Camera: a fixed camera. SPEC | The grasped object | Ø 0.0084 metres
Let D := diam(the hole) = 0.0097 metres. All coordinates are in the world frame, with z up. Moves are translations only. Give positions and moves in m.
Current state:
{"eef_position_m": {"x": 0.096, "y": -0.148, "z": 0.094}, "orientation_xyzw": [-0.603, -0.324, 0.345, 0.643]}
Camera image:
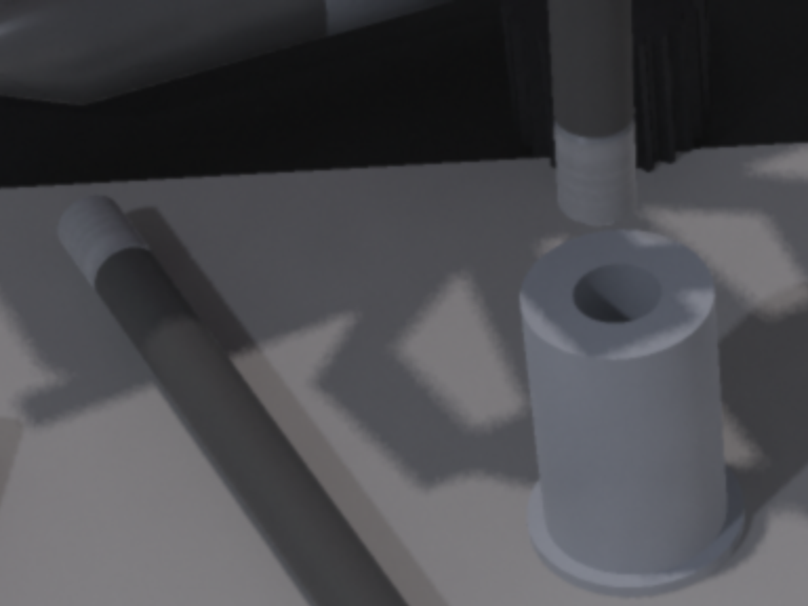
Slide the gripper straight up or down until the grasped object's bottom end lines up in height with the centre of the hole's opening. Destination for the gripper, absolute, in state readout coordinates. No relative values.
{"x": 0.096, "y": -0.148, "z": 0.084}
